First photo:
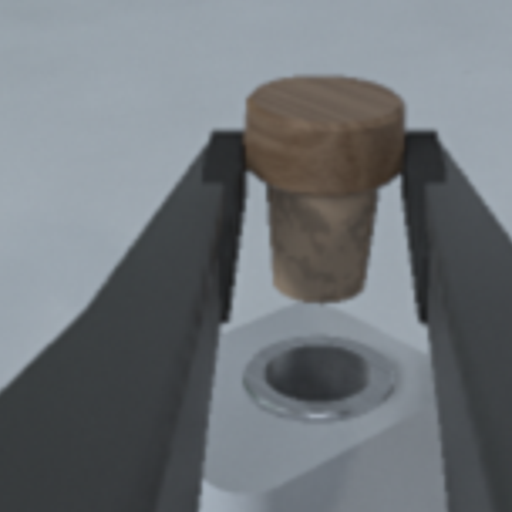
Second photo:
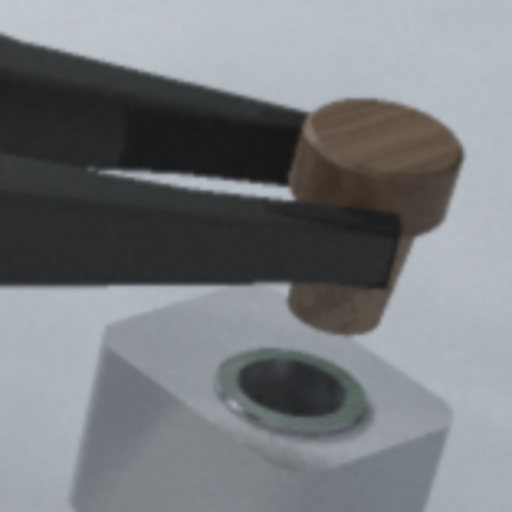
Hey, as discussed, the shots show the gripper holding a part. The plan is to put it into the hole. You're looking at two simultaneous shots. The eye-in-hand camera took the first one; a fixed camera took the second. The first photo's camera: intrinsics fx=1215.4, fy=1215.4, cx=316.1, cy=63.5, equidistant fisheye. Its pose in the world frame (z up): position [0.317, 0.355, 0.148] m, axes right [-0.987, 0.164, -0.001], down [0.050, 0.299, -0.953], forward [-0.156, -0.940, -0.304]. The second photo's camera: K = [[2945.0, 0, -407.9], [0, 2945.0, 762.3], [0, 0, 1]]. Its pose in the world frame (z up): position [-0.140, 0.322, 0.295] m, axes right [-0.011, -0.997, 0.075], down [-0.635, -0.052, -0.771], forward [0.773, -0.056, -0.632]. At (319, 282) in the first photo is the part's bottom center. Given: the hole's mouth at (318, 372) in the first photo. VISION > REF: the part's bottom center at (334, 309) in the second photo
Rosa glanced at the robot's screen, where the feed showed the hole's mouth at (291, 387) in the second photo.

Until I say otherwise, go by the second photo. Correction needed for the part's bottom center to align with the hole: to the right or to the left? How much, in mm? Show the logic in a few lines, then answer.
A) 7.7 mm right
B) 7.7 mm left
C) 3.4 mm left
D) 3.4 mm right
Bottom at (334, 309), hole at (291, 387)
Gap along the axis ≈ 15.9 mm
Pushed straight in, it lands at (312, 390)
Its miss has a component of 20.5 px to the right
Scale that way ≈ 5.97 px/mm
Offset = 20.5 / 5.97 = 3.4 mm
Final answer: C

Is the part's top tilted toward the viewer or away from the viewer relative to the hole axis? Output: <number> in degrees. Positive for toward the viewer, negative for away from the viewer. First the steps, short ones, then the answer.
If it were straight, the part would be seen about 62° from end-on
It's seen about 60° from end-on
Its top leans 62 - 60 = 2° toward the viewer, so its bottom points away from the viewer
Final answer: 2

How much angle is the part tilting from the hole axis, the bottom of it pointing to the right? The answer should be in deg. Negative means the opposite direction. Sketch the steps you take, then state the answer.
Bottom at (334, 309)
30 mm back along its center line: (380, 151)
If it were straight, that would be at (377, 147)
The difference has a component of 3.8 px to the right
At about 6.36 px/mm, that's 3.8 / 6.36 = 0.6 mm
Its top leans asin(0.6 / 30) = 1° that way, so its bottom points to the left
Final answer: -1
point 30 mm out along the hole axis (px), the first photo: (318, 215)
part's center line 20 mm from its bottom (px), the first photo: (323, 172)
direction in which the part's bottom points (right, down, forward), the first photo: [-0.03, 0.96, 0.29]
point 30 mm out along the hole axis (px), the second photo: (332, 232)
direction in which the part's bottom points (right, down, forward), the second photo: [-0.08, 0.75, 0.66]
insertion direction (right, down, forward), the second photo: [-0.08, 0.77, 0.63]
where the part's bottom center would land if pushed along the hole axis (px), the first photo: (319, 362)
